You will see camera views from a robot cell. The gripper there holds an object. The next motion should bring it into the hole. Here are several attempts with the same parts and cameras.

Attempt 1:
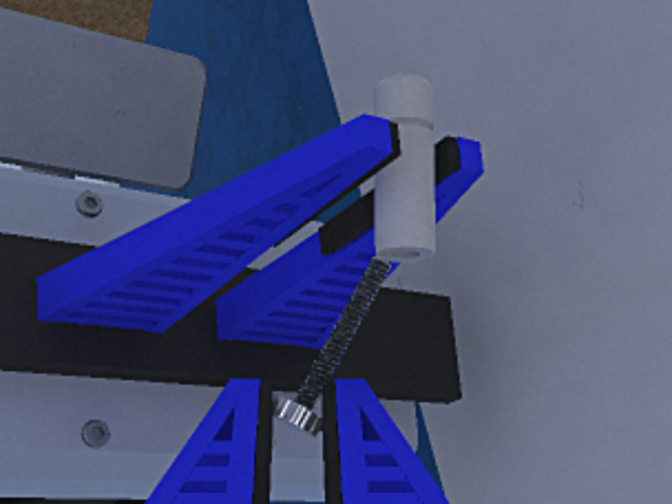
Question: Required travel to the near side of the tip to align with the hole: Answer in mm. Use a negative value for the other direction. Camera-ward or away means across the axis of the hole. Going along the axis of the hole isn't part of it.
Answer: -2.2

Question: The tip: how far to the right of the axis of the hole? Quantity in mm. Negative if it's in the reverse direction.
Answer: -3.0

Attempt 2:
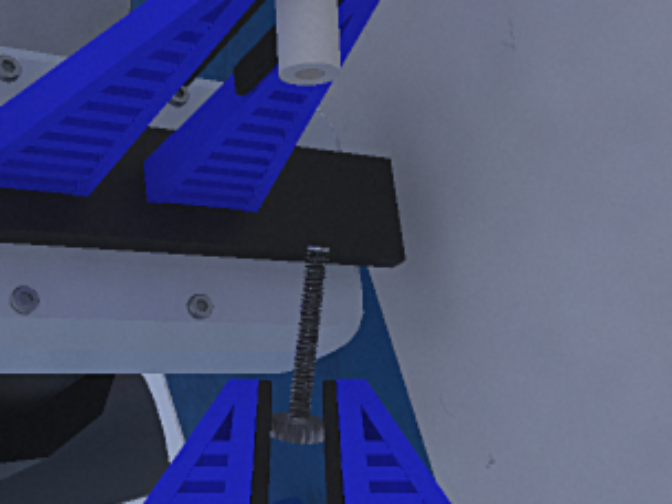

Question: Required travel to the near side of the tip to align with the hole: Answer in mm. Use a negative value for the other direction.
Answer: -2.0

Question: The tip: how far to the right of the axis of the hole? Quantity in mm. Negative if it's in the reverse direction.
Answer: 0.0

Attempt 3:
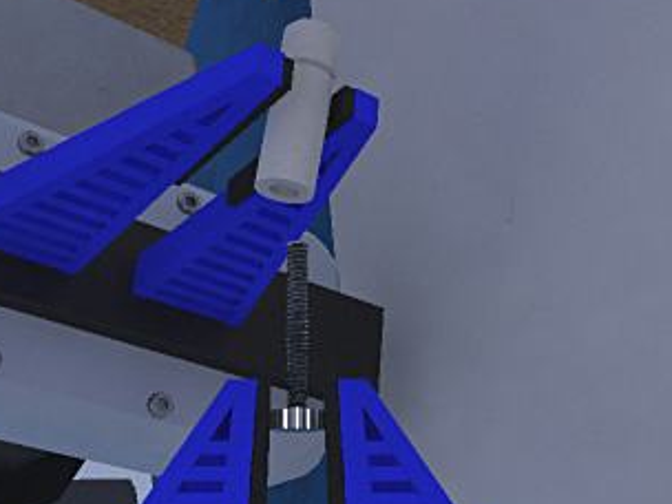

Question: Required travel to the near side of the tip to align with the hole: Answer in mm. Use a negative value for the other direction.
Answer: -0.6

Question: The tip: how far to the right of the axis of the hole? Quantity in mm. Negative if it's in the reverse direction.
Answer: 3.0

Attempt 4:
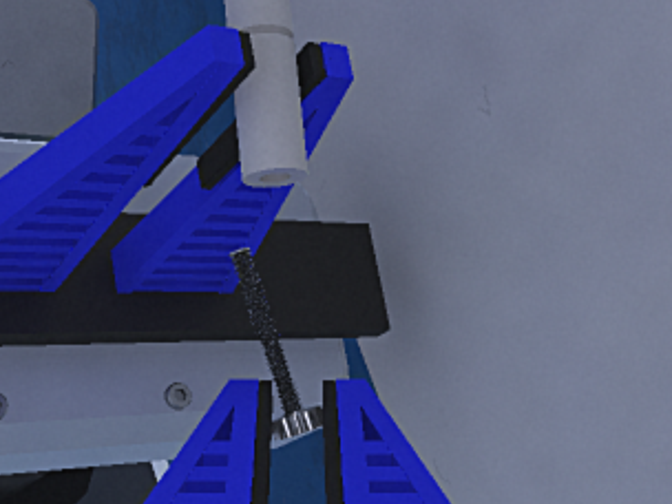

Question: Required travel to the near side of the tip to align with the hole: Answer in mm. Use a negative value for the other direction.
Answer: 8.1

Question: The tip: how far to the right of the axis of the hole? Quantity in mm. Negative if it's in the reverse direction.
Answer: -5.4

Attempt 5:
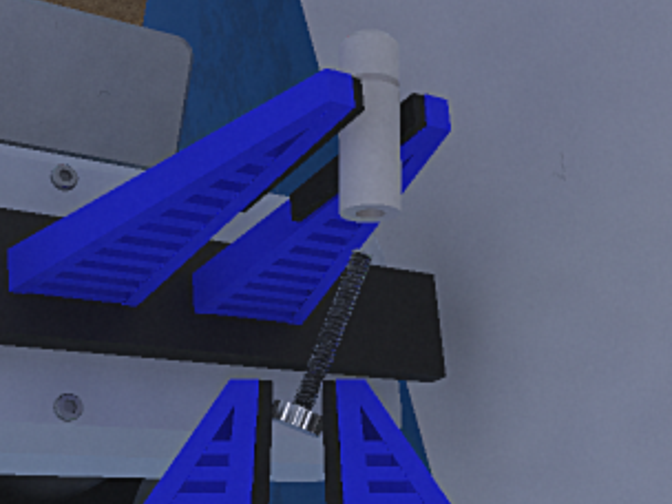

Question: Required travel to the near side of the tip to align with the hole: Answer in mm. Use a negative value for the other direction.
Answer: 1.4

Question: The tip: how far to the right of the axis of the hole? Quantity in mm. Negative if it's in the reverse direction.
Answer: -1.0

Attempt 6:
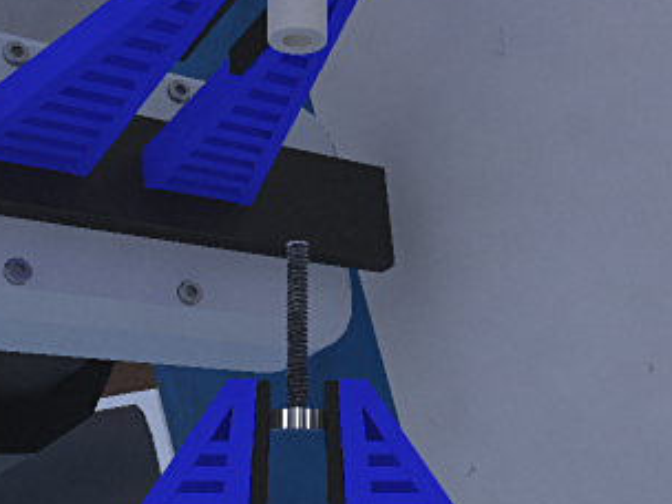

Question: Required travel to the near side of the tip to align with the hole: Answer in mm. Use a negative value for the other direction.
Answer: 0.0

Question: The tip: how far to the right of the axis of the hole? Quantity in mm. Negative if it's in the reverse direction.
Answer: 0.0

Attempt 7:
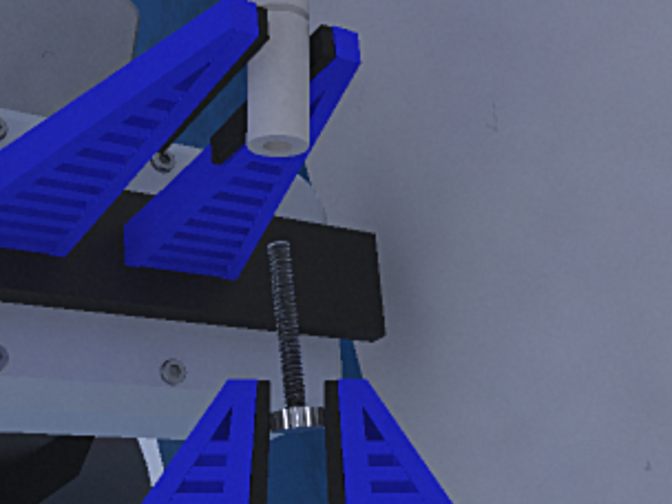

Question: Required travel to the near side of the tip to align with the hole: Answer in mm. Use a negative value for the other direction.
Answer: 4.2

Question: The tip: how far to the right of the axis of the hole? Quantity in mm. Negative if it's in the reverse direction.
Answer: 0.1

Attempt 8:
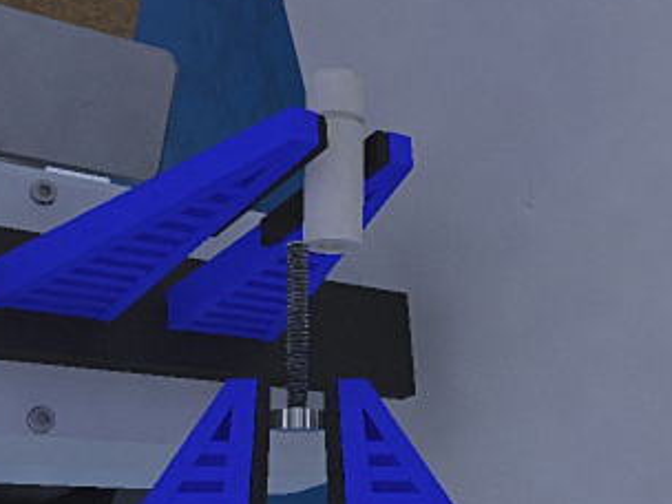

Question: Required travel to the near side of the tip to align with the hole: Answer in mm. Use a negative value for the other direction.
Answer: -3.3

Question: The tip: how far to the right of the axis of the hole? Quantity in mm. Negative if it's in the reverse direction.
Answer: -4.7
